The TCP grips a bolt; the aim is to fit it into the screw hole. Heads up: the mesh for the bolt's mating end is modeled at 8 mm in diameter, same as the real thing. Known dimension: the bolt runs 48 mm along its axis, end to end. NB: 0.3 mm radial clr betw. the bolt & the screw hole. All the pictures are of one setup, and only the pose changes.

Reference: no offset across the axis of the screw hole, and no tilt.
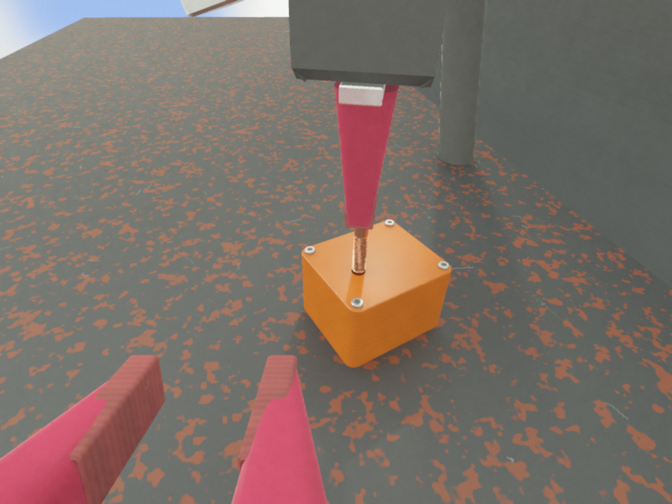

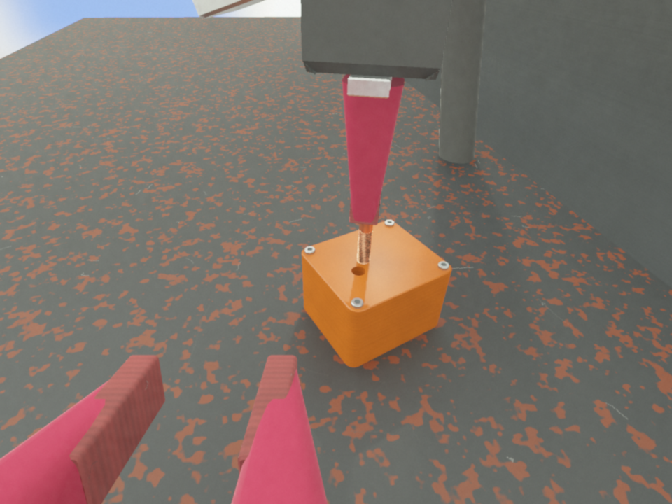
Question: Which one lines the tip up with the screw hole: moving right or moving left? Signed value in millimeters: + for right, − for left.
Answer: -2.4

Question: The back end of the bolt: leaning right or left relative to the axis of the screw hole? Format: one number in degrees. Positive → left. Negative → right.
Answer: 0

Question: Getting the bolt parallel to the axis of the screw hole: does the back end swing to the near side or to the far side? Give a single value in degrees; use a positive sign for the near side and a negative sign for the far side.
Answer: -5

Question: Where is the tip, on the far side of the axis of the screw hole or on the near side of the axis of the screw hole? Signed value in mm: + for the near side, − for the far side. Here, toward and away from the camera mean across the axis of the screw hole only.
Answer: -9.1
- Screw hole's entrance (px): (358, 271)
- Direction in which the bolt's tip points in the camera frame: [-0.01, 0.73, 0.68]

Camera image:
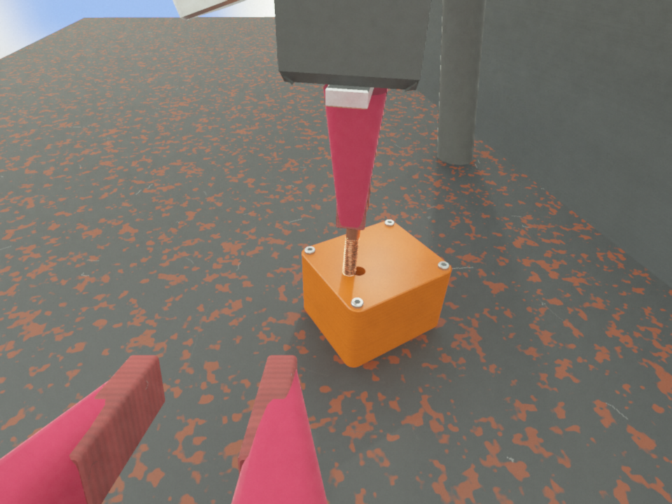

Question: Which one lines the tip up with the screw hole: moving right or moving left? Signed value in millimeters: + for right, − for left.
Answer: 5.6

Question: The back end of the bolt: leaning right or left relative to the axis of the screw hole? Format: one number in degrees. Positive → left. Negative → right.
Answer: -2

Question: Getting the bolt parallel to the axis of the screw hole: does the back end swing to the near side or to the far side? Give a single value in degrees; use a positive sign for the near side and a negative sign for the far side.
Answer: 5

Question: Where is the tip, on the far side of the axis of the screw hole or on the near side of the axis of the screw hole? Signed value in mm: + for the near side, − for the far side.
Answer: 2.9
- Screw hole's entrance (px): (358, 271)
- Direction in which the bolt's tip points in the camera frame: [-0.07, 0.84, 0.54]

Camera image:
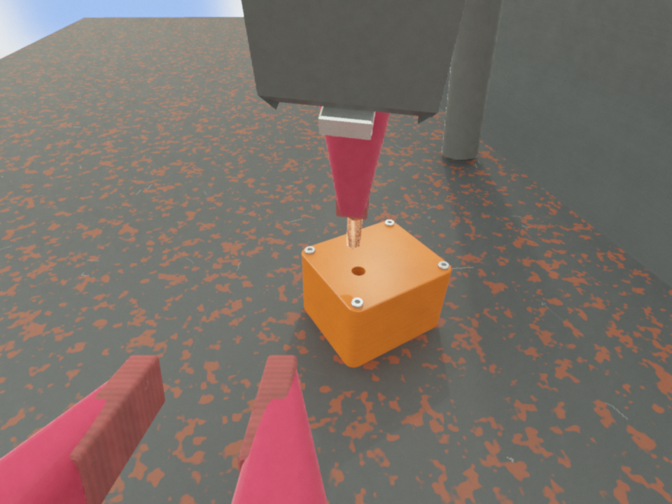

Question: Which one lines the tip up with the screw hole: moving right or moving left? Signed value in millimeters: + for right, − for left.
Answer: 4.0

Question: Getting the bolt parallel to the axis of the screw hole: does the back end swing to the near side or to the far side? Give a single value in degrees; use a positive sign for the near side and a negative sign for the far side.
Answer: -17

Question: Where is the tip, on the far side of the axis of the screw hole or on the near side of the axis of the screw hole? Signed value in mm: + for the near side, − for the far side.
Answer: 0.0
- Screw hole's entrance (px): (358, 271)
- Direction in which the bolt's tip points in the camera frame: [-0.01, 0.58, 0.81]

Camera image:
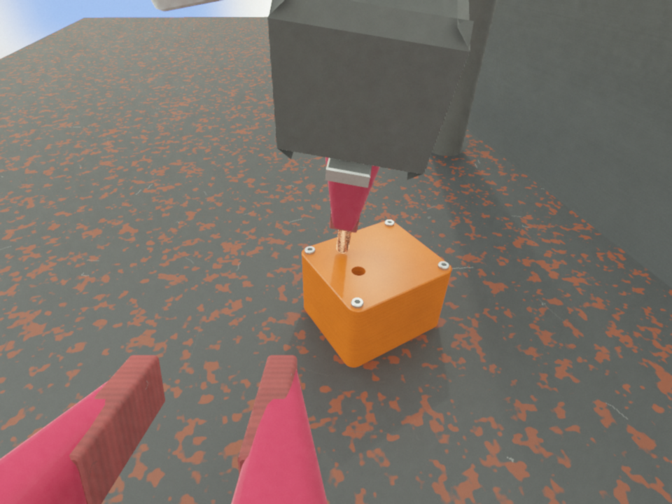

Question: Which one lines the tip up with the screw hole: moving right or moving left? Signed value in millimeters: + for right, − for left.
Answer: 10.6

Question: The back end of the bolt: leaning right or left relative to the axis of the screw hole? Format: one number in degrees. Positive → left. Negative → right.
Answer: -4

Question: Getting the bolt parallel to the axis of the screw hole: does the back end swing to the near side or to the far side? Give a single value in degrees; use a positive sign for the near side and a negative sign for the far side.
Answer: -20

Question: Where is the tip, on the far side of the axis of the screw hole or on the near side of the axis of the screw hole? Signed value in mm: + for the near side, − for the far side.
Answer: -17.2
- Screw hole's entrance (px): (358, 271)
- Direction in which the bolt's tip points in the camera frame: [-0.07, 0.53, 0.84]

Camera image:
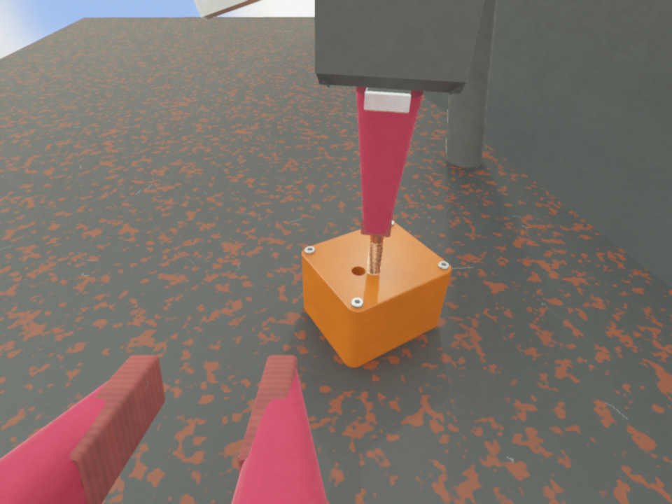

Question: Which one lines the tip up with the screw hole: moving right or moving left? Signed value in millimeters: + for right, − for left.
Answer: -8.9

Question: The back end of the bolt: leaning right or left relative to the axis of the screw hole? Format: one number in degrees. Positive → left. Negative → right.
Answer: 0

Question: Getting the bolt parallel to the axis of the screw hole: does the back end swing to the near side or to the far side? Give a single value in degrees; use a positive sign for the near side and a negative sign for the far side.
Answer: -6

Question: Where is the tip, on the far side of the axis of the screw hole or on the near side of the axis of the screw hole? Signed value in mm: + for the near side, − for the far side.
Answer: 1.0
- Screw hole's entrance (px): (358, 271)
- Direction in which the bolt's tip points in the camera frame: [-0.01, 0.72, 0.69]

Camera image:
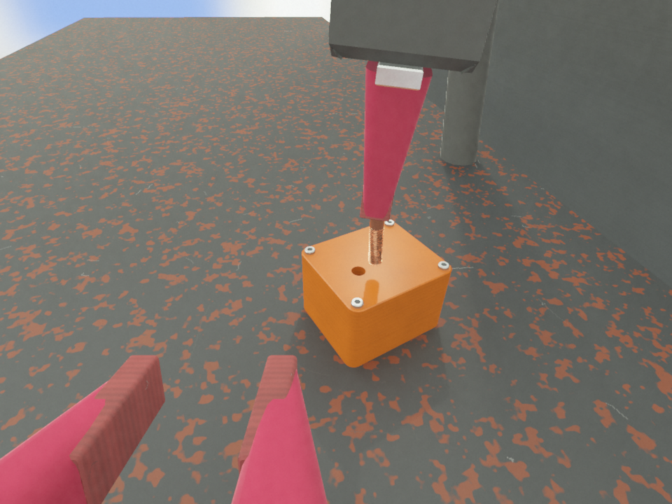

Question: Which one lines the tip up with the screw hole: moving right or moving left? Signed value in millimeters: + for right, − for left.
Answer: -9.1

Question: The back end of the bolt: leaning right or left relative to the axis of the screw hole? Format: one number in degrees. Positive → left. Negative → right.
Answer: 2

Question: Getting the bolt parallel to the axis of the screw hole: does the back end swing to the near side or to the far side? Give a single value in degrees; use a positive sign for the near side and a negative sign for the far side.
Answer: -1

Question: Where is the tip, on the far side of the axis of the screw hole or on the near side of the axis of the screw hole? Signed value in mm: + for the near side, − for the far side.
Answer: 0.3
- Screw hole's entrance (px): (358, 271)
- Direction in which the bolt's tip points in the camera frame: [0.02, 0.79, 0.62]

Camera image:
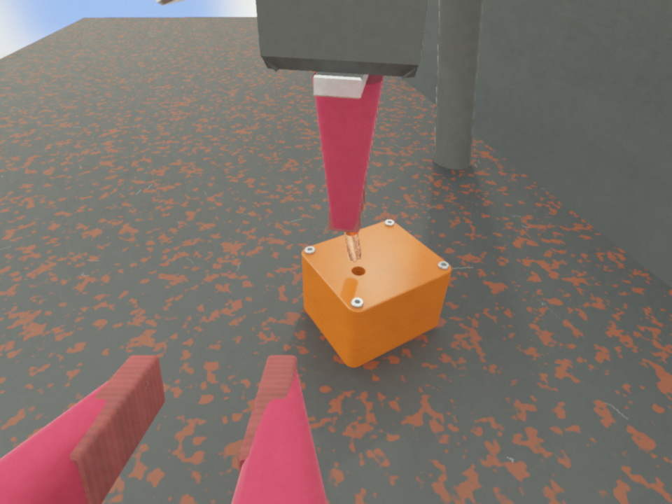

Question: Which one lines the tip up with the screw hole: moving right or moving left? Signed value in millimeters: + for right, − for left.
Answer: 2.8

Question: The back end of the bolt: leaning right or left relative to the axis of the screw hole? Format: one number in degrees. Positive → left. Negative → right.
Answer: 6

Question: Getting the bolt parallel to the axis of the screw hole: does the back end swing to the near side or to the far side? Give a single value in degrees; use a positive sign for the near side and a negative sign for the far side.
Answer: -17

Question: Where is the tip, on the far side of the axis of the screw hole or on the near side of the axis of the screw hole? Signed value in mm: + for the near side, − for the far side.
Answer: -1.6
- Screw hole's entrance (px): (358, 271)
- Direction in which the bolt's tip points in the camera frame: [0.11, 0.58, 0.81]
